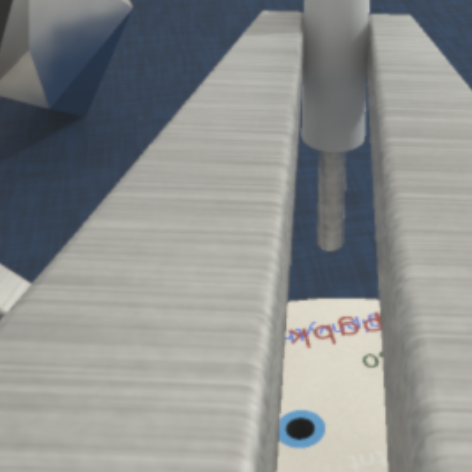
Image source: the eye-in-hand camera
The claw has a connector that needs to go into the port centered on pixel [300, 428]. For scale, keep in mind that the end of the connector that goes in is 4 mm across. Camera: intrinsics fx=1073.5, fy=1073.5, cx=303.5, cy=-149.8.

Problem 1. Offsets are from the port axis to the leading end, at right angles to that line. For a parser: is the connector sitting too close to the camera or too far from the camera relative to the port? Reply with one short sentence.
It is too far from the camera.

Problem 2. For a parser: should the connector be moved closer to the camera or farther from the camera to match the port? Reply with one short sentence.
It should be moved closer to the camera.

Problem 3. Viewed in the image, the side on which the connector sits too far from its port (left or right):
Right

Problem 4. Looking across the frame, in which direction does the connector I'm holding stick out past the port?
To the right.

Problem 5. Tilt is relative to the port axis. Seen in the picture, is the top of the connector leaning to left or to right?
right

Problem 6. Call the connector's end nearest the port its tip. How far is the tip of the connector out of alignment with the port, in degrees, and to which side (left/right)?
3 degrees, left
